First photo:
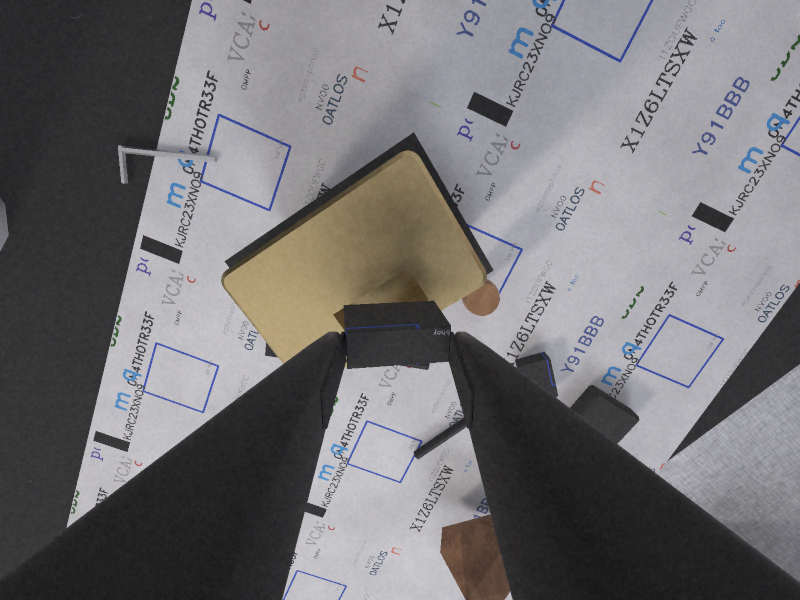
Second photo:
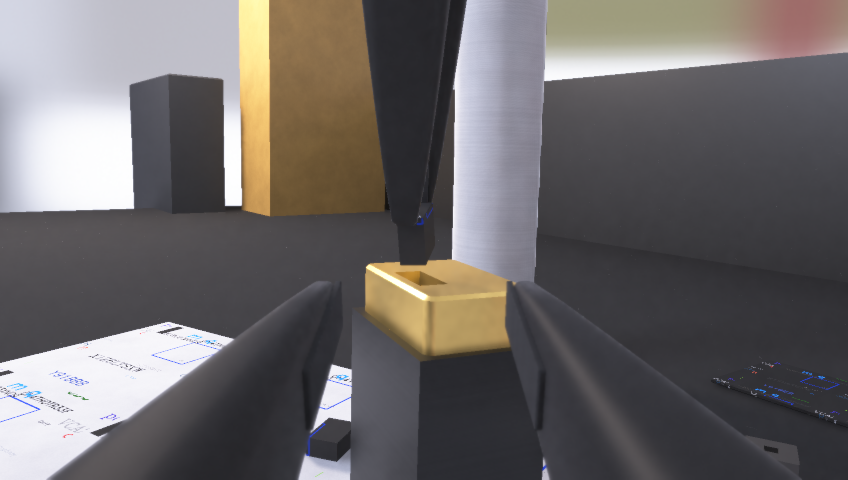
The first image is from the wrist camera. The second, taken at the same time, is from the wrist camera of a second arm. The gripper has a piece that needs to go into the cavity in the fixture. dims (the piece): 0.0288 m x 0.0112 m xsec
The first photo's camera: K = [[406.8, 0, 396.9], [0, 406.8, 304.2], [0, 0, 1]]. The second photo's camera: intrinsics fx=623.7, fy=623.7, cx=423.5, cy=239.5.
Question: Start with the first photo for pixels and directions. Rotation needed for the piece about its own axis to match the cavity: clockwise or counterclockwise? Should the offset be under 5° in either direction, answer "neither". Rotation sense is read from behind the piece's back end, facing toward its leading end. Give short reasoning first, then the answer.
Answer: Across its leading end, its midline runs from [344, 321] to [433, 316]
Matched to the cavity, that would run from [352, 342] to [427, 294]
So it's rolled about 32° clockwise
Final answer: counterclockwise
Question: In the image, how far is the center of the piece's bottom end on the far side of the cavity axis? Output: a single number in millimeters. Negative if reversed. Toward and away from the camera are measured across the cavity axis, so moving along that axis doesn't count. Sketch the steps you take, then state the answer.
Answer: The first photo: leading end at [389, 318], cavity at [380, 307]
The second photo: leading end at [418, 255], cavity at [419, 277]
Let g be the gap along the axis, d the offset away from the first photo's camera, and s the offset to the right in the first photo
s ≈ 3.3 mm
In the first photo it looks 3.3 mm out along the axis: 0.3 g + 0.95 d - 0.04 s = 3.3
In the second photo it looks 10.0 mm out along the axis: 0.98 g + 0.05 d - 0.19 s = 10.0
Solving: g = 10.8 mm, d = 0.2 mm
Final answer: +0.2
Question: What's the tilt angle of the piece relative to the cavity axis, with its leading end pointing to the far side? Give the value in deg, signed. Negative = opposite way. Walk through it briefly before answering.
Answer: Leading end at [389, 318]
20 mm back along its center line: [399, 346]
If it were straight, that would be at [388, 342]
The difference has a component of 3.5 px to the far side
At about 3.38 px/mm, that's 3.5 / 3.38 = 1.0 mm
Its back end leans asin(1.0 / 20) = 3° that way, so its leading end points to the near side
Final answer: -3
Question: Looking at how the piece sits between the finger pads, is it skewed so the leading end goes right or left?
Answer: left
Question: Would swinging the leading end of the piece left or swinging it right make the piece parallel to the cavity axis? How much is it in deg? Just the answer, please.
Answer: right, 9°
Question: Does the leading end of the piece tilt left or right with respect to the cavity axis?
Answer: left
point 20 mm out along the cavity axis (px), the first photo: [377, 327]
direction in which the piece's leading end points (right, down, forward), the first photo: [-0.15, -0.35, 0.92]
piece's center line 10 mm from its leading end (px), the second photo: [417, 233]
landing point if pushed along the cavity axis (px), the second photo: [417, 279]
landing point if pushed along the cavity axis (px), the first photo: [390, 308]
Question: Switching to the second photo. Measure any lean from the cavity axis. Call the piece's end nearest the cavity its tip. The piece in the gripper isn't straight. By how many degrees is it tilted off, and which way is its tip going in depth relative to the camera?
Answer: 8°, tip away from the camera
